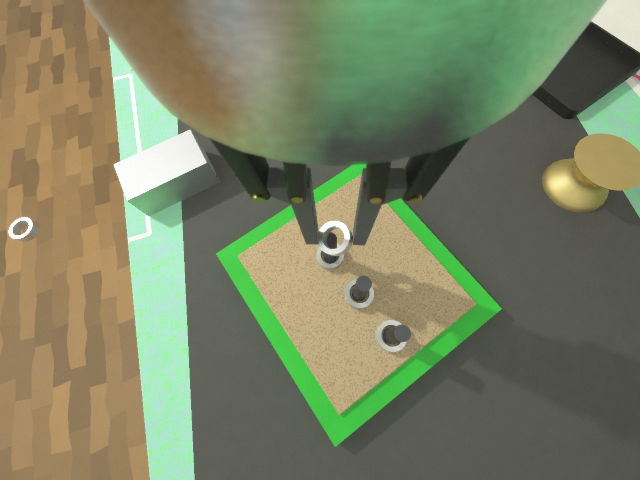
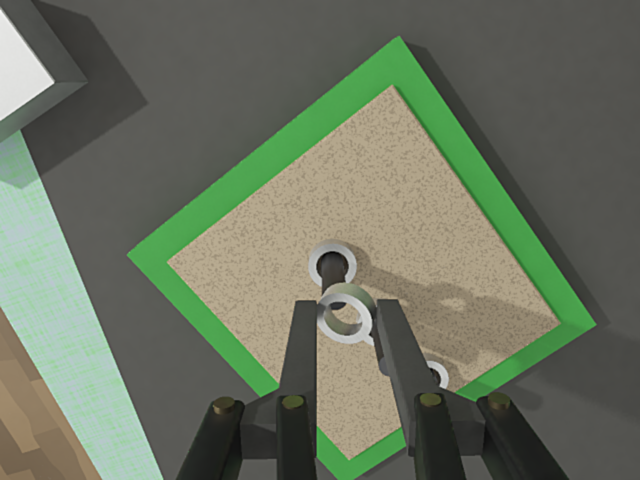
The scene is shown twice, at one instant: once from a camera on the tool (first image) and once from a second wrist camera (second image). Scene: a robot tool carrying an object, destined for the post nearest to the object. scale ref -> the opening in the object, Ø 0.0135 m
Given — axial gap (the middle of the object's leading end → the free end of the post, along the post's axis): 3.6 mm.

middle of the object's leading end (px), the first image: (337, 239)
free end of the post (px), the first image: (329, 239)
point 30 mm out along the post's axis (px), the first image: (328, 219)
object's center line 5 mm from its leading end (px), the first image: (334, 238)
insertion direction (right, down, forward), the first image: [0.04, 0.34, 0.94]
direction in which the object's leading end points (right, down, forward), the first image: [0.38, 0.18, 0.91]
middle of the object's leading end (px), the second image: (349, 307)
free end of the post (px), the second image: (334, 298)
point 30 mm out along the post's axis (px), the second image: (338, 339)
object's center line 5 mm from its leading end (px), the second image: (344, 315)
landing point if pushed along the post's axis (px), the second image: (348, 303)
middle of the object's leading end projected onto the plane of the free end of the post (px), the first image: (337, 241)

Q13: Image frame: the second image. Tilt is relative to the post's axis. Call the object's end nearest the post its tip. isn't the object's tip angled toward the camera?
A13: yes

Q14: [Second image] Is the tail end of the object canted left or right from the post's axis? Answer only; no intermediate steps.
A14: left

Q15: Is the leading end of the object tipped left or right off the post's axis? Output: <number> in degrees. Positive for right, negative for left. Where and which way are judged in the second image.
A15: +20

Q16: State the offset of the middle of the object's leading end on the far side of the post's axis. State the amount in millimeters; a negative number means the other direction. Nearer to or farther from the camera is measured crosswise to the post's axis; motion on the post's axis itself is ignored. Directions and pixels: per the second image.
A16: +2

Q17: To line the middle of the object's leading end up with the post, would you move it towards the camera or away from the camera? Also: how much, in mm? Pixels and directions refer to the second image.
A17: 2 mm towards

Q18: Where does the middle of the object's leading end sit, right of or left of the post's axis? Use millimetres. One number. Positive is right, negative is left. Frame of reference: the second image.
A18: +5

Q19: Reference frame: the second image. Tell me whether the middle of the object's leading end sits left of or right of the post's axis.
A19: right

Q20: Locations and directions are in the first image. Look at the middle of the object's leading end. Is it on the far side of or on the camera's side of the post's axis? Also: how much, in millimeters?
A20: 2 mm to the camera's side

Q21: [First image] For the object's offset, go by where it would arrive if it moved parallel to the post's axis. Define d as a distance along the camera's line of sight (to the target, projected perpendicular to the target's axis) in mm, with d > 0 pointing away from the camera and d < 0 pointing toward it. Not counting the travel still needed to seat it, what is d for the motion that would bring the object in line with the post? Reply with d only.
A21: 2
